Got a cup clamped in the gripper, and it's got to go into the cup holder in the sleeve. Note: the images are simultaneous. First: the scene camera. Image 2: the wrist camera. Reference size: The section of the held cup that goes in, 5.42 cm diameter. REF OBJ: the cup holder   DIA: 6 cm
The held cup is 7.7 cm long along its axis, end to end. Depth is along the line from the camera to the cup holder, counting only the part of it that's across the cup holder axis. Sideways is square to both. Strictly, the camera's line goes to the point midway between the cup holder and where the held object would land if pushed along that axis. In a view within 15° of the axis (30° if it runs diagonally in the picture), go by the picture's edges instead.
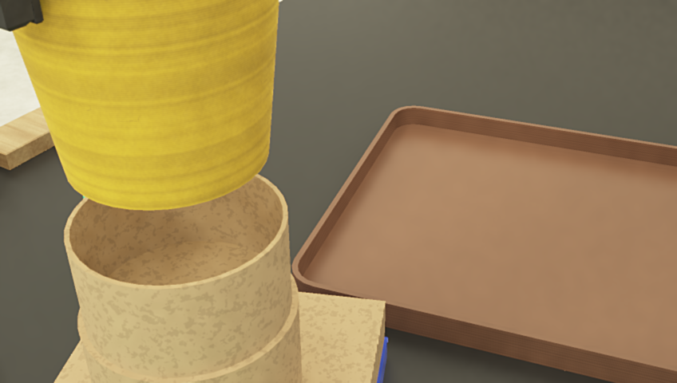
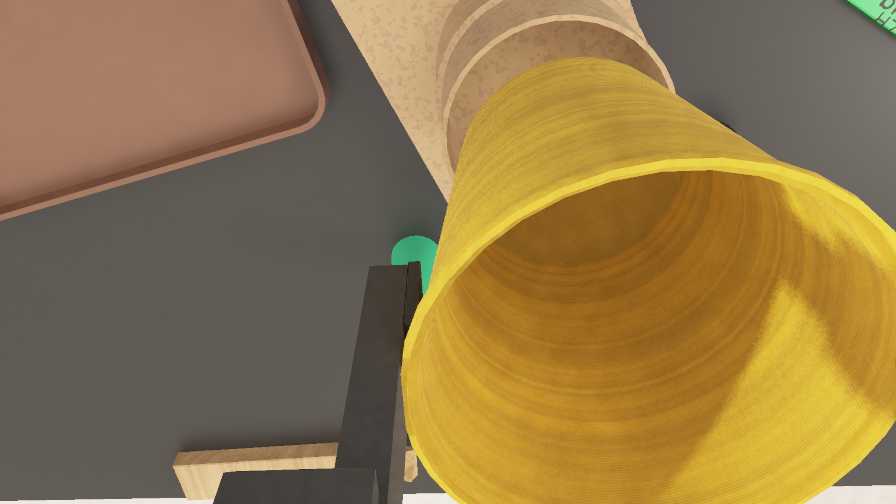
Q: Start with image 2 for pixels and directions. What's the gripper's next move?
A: It's lined up and straight, so guide it straight in.
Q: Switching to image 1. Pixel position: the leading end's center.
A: (168, 153)
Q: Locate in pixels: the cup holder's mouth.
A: (178, 217)
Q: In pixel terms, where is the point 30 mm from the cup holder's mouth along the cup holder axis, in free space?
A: (164, 125)
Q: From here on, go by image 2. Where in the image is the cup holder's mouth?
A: (559, 136)
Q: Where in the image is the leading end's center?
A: (571, 169)
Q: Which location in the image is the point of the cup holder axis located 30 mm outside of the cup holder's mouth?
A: (577, 186)
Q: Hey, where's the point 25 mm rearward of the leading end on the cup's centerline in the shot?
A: (590, 220)
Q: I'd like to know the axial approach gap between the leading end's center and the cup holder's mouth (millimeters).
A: 21.3
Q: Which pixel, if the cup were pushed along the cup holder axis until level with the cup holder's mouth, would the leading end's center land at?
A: (559, 136)
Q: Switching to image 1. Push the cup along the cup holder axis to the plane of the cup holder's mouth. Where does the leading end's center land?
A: (178, 217)
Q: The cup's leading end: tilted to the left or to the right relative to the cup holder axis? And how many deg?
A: 0 degrees
